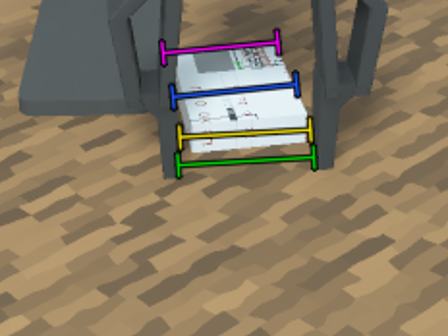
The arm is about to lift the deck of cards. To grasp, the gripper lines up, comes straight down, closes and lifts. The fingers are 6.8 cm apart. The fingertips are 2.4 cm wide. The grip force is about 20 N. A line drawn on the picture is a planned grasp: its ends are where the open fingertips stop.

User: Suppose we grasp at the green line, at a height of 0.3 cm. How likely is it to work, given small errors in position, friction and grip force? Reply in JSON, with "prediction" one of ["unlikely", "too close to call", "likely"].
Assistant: {"prediction": "unlikely"}
